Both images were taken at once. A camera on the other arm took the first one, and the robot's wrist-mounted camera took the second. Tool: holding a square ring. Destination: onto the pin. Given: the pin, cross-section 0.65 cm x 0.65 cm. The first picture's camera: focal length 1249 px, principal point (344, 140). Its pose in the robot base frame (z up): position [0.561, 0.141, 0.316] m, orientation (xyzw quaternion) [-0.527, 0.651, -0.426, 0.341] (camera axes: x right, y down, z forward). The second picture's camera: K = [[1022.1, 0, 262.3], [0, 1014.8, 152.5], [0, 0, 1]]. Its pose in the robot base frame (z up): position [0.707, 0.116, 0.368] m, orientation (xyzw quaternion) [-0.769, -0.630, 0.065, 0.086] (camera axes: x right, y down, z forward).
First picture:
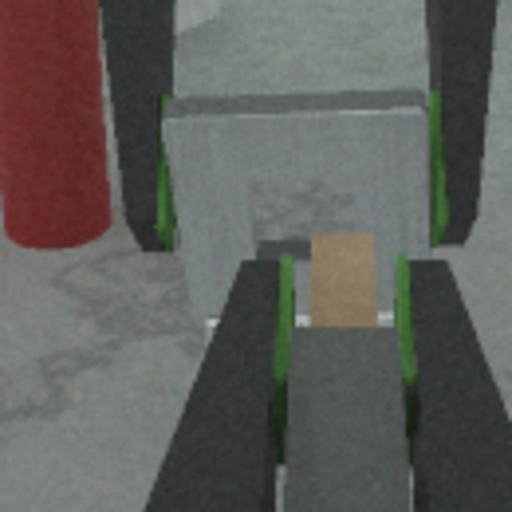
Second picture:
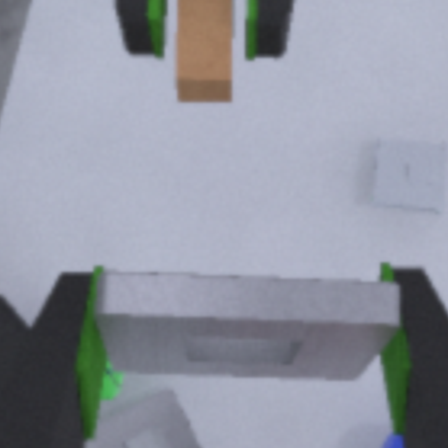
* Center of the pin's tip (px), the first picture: (341, 259)
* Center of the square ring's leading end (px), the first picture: (302, 221)
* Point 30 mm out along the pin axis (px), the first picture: (338, 110)
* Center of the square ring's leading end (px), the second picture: (243, 312)
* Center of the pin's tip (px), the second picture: (204, 91)
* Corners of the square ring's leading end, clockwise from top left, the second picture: (96, 269), (401, 281), (356, 346), (116, 337)
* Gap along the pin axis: 23.8 mm
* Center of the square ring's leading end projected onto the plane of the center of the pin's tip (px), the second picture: (244, 132)
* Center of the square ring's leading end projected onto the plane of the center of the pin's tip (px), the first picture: (299, 349)
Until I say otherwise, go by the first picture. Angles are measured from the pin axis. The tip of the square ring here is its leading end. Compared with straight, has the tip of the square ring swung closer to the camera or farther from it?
farther
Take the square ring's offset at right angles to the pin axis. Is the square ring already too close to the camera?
No
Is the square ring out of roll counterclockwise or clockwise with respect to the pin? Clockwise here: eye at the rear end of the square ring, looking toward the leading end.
Clockwise
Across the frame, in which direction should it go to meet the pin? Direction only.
right
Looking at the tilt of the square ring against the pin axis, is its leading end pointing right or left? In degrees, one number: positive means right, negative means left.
-1
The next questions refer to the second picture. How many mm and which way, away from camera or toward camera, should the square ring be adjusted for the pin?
12.5 mm toward the camera.
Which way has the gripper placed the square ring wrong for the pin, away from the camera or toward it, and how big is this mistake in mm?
Away from the camera, 12.5 mm.
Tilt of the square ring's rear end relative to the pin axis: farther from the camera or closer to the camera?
Closer
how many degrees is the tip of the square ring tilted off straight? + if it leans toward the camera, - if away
-2°
